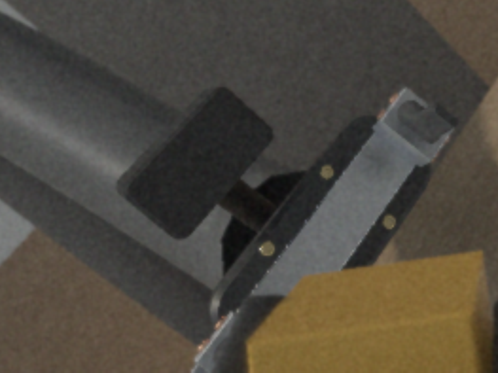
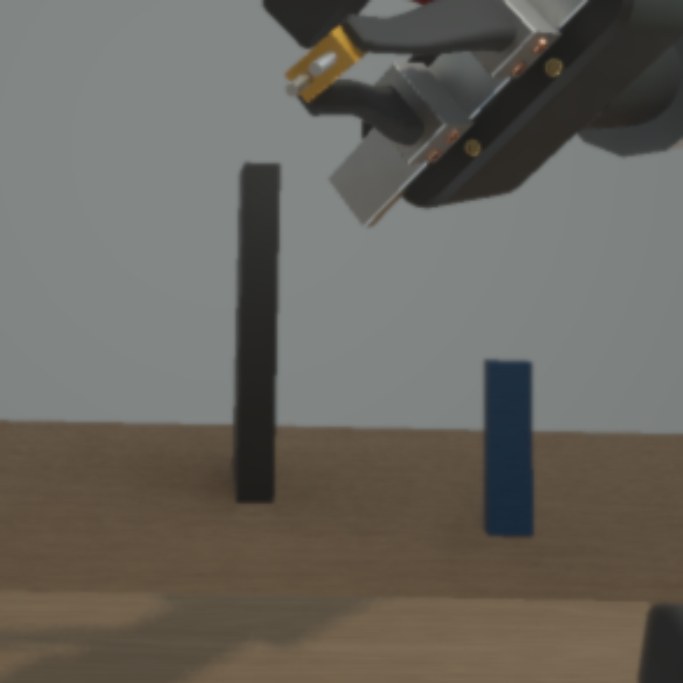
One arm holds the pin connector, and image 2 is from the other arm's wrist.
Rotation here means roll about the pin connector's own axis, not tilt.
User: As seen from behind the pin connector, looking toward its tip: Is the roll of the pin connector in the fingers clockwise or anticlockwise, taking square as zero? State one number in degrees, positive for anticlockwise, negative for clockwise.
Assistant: 9
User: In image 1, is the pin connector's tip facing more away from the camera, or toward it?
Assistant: away
